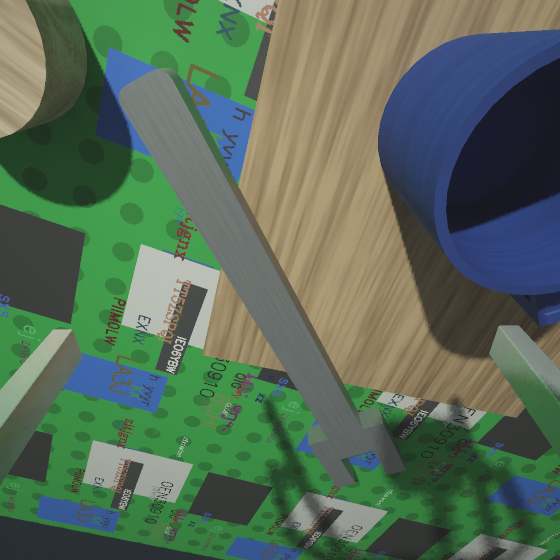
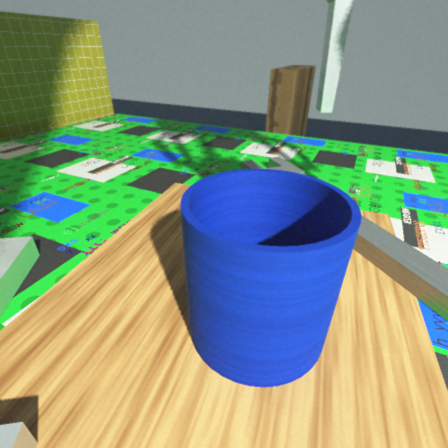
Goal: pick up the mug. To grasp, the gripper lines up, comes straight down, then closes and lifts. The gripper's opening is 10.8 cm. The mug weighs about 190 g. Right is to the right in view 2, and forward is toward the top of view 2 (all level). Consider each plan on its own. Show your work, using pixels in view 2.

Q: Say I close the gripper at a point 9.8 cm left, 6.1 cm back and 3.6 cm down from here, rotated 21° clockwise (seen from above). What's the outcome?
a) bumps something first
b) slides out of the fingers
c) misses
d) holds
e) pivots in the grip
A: Open fingertips: (113, 219) and (413, 299)
Their height above the table: 7.5 cm
Way in: clear.
The fingers overlap it by 0.4 cm from their tips.
They meet a corner or a slope.
That's too steep for friction to hold.
Answer: b

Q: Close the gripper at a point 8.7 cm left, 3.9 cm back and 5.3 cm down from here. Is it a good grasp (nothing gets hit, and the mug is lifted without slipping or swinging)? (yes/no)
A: Open fingertips: (139, 248) and (384, 256)
Their height above the table: 5.8 cm
Way in: clear.
The fingers overlap it by 2.0 cm from their tips.
Width at the pads: 7.4 cm
Once gripped, the pads press on it about 10° from head-on.
Weight: about 190 g
Center of mass: (255, 271), 1.7 cm horizontally from the middle of where it's gripped
The pads can hold that.
Answer: yes

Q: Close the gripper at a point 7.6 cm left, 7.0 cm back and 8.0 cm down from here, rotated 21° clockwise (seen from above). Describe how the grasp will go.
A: Open fingertips: (173, 311) and (447, 412)
Their height above the table: 3.1 cm
Way in: clear.
The fingers overlap it by 4.8 cm from their tips.
They only catch its edge, so the first finger pushes it aside.
Answer: A finger catches its edge, and pushes it aside.

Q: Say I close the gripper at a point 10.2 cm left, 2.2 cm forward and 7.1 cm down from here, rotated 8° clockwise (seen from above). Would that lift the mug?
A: Open fingertips: (146, 211) and (309, 226)
Their height above the table: 4.0 cm
Way in: clear.
The fingers overlap it by 2.7 cm from their tips.
Width at the pads: 1.8 cm
Once gripped, the pads press on it head-on.
Weight: about 190 g
Center of mass: (255, 271), 4.9 cm horizontally from the middle of where it's gripped
The pads can hold that.
Answer: Yes.
